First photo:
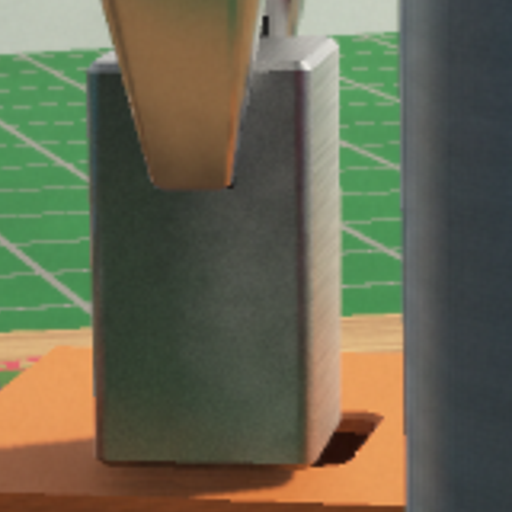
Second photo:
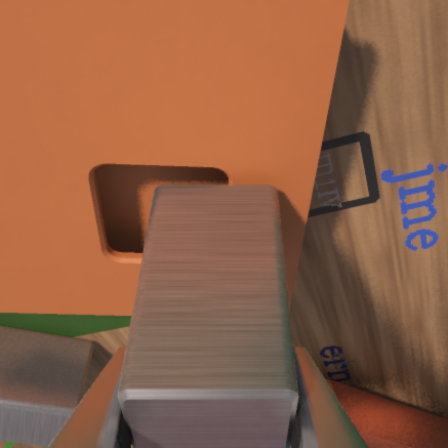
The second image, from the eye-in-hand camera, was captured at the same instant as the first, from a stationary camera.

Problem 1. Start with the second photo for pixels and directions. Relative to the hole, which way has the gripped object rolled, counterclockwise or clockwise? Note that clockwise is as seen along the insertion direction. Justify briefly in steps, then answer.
Across its tip, its midline runs from (163, 226) to (270, 226)
Matched to the hole, that would run from (163, 225) to (270, 228)
So it's rolled about 3° counterclockwise
Final answer: counterclockwise

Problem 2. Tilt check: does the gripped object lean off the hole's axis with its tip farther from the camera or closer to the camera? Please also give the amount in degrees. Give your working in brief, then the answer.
If it were straight, the gripped object would be seen about 44° from end-on
It's seen about 44° from end-on
Its tail end leans 44 - 44 = 0°
Final answer: 0°
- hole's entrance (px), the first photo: (244, 435)
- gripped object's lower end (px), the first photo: (220, 445)
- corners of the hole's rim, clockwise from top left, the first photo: (102, 458), (155, 406), (381, 413), (340, 466)
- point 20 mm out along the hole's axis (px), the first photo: (242, 299)
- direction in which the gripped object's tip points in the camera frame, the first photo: [0.03, 0.97, 0.26]
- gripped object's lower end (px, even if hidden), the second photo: (217, 226)
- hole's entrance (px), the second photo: (163, 219)
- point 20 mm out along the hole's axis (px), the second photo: (154, 276)
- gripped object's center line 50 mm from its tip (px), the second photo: (211, 406)
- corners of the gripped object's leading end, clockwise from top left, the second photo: (158, 185), (273, 185), (267, 262), (168, 262)
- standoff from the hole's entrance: 1.8 mm
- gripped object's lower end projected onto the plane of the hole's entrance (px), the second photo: (217, 222)
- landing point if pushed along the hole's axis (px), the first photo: (220, 457)
